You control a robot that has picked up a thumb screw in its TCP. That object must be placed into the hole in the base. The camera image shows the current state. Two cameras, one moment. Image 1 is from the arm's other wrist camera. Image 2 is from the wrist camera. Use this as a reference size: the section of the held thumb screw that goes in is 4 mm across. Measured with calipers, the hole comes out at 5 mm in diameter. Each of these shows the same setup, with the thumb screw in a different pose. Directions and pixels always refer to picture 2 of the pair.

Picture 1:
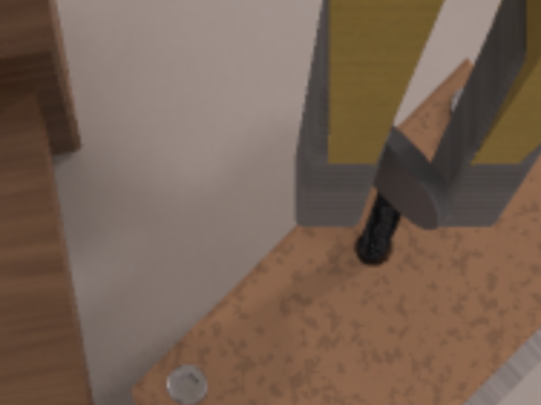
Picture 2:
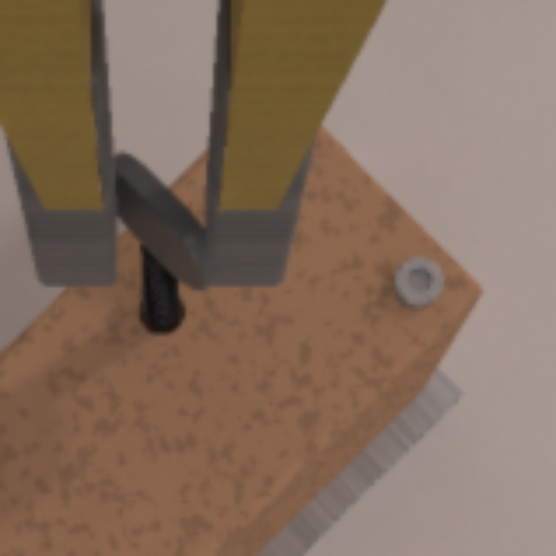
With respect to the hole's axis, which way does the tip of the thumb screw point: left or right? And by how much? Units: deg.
0°
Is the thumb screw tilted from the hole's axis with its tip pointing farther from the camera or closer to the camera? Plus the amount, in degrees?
0°
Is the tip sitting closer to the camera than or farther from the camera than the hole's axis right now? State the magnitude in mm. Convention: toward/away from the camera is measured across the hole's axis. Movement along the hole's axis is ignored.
0 mm
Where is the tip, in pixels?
x=160, y=310

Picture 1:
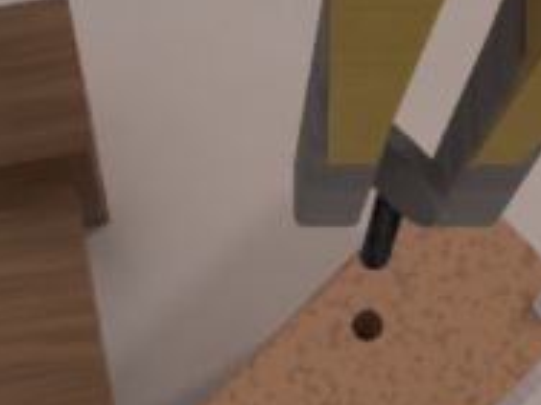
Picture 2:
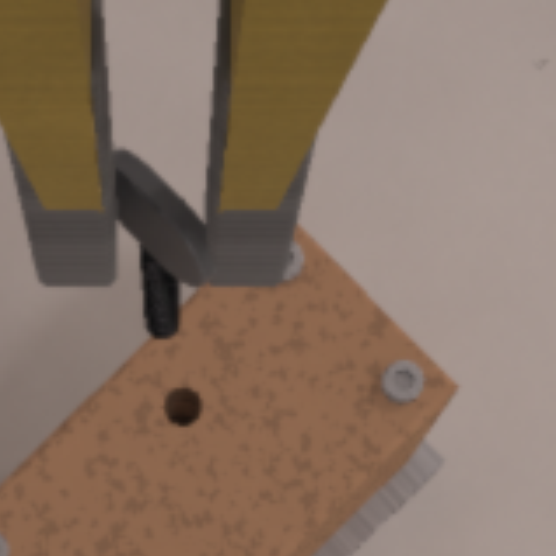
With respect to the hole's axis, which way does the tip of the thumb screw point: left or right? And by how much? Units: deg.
1° right
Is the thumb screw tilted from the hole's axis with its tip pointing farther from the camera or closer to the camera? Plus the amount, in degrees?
5° closer
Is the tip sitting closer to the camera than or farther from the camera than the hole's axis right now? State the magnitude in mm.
1 mm farther
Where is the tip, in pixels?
x=162, y=323

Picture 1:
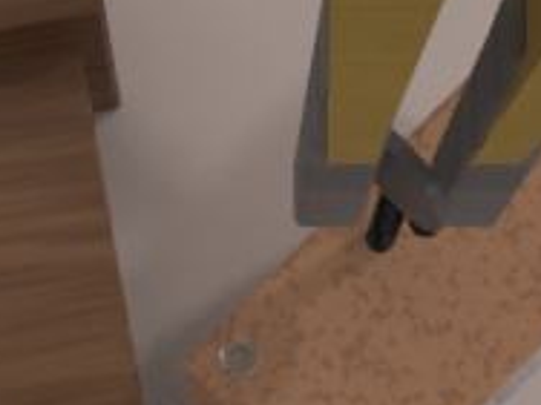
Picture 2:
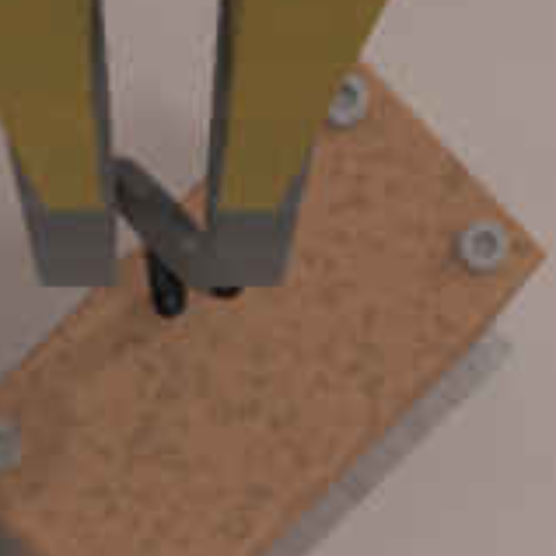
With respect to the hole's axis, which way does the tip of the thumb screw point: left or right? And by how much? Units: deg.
2° right
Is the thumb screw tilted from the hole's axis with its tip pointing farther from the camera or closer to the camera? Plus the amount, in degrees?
0°
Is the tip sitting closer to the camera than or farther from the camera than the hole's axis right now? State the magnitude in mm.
3 mm closer
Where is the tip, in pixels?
x=169, y=301
